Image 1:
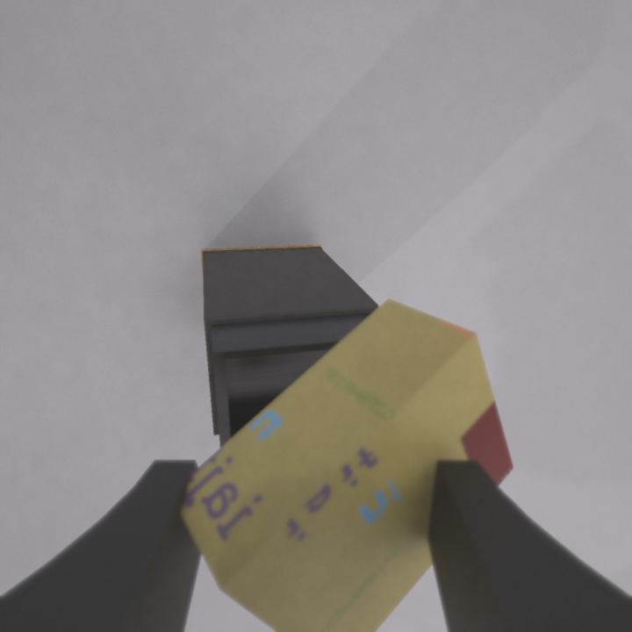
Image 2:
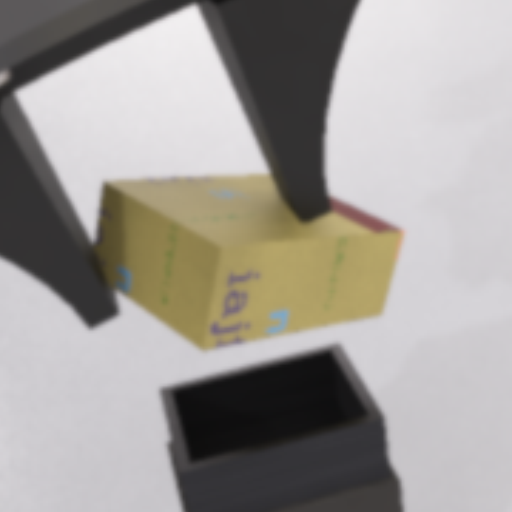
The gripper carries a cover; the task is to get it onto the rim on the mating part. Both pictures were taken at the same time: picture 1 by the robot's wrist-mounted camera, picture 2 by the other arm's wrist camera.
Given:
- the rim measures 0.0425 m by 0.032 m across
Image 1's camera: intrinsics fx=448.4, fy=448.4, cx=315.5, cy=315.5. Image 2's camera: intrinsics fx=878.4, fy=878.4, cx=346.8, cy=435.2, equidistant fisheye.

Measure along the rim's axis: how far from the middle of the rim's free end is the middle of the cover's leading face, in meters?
0.0235 m
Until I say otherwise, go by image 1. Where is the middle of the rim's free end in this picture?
(307, 403)
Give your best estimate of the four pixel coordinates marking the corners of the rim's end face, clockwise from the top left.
(212, 352), (395, 336), (385, 446), (221, 469)
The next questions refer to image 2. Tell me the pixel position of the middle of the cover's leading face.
(238, 294)
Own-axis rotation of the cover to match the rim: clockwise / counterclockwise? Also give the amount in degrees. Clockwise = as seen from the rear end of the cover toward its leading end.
29 deg clockwise
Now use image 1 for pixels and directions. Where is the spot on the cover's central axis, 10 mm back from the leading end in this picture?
(365, 479)
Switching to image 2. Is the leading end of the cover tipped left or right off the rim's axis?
left
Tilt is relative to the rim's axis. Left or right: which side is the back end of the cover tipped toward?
Right
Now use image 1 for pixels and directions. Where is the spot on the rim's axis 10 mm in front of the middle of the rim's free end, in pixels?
(317, 428)
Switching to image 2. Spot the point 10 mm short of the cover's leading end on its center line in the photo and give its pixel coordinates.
(248, 248)
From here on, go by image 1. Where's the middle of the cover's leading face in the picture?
(331, 448)
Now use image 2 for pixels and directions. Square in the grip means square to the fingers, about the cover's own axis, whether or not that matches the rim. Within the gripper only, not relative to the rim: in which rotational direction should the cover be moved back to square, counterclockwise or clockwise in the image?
Clockwise
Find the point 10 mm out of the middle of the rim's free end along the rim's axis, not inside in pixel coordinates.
(257, 362)
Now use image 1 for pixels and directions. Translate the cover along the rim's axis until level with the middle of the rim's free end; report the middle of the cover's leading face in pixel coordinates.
(305, 384)
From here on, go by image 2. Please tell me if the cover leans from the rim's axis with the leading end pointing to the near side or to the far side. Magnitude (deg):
4 deg to the near side
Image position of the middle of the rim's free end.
(265, 401)
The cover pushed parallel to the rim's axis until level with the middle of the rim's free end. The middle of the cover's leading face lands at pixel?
(257, 389)
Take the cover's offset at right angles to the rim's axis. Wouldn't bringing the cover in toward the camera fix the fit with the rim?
Yes
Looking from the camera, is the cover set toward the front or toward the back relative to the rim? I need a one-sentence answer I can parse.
It is set toward the back.
